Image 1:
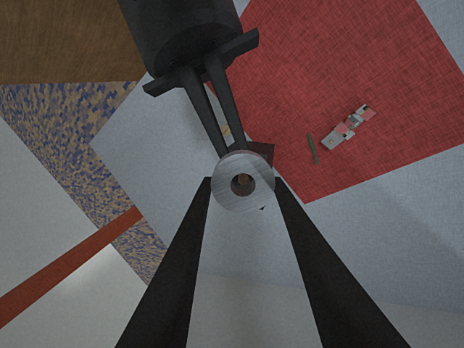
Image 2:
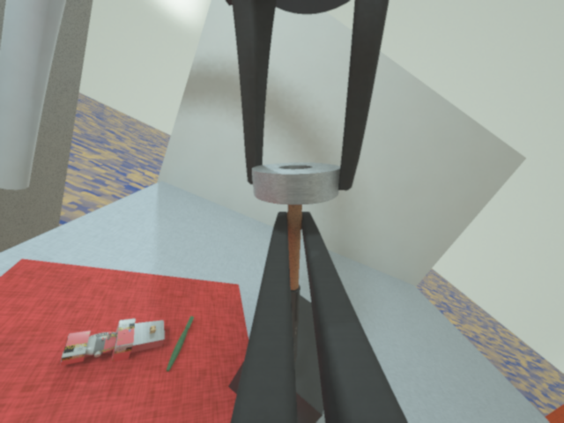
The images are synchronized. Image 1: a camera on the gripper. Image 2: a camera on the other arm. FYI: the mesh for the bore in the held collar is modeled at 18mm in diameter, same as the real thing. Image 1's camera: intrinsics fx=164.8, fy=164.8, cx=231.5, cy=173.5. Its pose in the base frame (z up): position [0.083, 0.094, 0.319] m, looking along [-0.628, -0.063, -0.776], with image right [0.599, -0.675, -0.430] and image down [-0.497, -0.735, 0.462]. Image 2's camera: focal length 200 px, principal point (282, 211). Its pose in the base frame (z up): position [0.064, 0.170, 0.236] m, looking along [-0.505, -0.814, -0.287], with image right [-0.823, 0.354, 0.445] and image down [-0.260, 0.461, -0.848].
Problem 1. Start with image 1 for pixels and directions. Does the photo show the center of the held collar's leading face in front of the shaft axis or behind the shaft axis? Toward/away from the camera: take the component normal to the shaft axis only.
In front

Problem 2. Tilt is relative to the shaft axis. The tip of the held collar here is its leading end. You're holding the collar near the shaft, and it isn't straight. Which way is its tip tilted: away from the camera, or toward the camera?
toward

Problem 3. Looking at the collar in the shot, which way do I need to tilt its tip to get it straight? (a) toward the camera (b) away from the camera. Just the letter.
b

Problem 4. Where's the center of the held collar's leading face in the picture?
(241, 178)

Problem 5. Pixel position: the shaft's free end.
(243, 180)

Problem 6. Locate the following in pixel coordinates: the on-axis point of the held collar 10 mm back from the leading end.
(242, 183)

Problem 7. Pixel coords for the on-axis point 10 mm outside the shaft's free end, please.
(243, 183)

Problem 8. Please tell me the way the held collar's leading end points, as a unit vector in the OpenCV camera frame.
[0.00, -0.32, 0.95]

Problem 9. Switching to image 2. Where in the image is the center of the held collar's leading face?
(295, 192)

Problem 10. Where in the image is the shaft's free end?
(295, 198)

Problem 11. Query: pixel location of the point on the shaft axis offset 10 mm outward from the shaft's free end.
(295, 181)

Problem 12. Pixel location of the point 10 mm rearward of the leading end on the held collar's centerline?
(295, 174)

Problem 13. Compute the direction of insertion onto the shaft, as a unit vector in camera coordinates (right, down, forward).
[0.00, 0.91, 0.41]

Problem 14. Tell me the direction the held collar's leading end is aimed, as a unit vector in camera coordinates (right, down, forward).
[0.03, 0.94, 0.33]

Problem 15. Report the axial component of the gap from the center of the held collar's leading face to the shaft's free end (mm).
4.6 mm

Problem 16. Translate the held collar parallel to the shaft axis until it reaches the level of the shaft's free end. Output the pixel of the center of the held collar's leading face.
(295, 200)

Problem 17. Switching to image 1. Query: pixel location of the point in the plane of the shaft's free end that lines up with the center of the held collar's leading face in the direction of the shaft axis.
(241, 177)

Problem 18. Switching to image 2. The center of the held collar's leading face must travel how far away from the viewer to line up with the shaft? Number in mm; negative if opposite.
2.8
